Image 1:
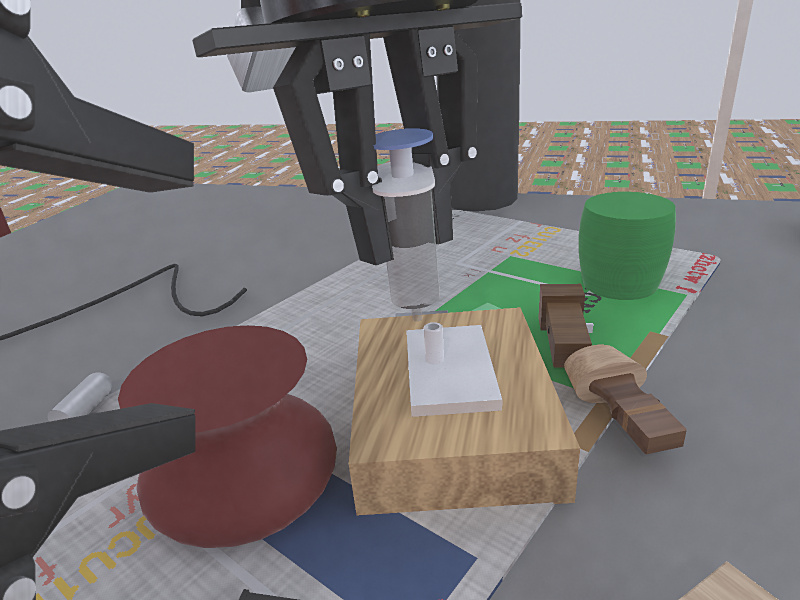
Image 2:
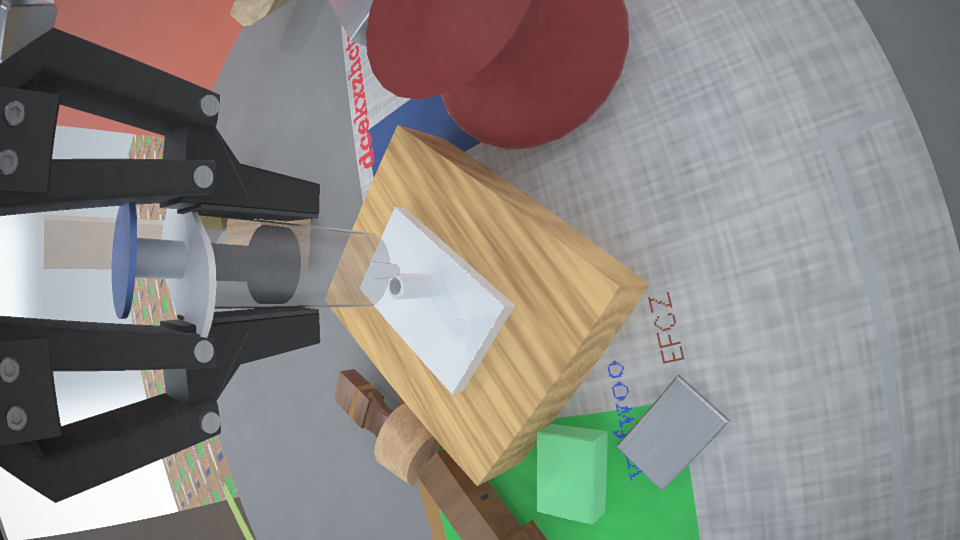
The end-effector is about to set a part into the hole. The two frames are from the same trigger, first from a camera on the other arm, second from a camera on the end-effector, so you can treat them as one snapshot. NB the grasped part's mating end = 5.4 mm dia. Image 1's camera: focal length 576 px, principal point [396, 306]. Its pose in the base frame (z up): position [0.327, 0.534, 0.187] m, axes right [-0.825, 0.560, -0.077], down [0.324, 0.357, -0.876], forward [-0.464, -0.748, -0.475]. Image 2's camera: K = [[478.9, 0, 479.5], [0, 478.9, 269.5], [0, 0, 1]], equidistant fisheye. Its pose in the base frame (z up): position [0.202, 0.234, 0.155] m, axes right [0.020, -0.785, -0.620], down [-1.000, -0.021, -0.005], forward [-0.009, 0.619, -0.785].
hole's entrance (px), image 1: [433, 326]
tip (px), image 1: [417, 319]
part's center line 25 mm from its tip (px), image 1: [412, 269]
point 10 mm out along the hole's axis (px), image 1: [432, 307]
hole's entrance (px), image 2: [394, 286]
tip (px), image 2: [395, 270]
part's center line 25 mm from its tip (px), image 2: [328, 267]
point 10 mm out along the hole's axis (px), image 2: [370, 287]
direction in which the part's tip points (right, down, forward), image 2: [0.61, 0.04, 0.79]
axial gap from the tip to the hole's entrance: 4.0 mm
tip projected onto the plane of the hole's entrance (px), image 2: [404, 271]
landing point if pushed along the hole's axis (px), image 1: [418, 326]
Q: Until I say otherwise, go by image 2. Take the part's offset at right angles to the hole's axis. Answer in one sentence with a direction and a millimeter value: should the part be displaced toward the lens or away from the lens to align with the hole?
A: It should be displaced 4.8 mm away from the lens.
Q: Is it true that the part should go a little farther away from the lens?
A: Yes
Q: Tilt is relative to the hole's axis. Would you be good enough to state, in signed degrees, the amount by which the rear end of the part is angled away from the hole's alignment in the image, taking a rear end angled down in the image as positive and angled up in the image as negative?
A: -2°
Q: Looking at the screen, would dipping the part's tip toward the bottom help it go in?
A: No
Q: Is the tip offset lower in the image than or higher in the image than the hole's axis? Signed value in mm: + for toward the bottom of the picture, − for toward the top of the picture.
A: -4.9
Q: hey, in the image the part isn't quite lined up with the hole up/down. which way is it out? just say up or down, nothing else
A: up
